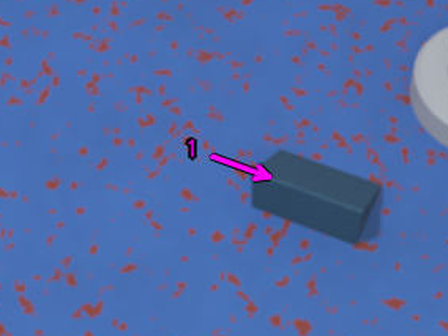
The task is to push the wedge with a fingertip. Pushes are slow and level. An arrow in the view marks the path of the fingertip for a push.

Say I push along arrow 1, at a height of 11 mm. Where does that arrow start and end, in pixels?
From [212, 156] to [268, 176]

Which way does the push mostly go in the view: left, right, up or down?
right

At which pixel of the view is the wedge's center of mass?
[314, 193]

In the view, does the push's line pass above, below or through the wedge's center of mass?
Through it

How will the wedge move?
It slides along with almost no turn.
